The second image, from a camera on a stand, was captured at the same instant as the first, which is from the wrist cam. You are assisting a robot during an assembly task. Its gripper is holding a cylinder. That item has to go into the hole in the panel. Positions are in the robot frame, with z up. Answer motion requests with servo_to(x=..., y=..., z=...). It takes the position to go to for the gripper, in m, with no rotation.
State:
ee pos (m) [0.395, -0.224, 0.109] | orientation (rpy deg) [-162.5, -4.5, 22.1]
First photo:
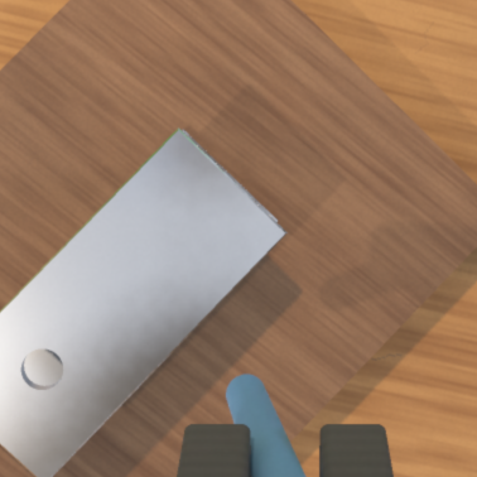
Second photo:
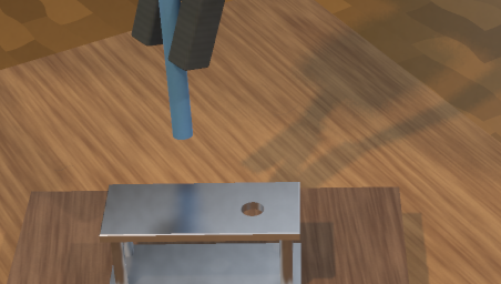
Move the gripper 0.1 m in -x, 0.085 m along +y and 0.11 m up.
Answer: servo_to(x=0.295, y=-0.139, z=0.219)
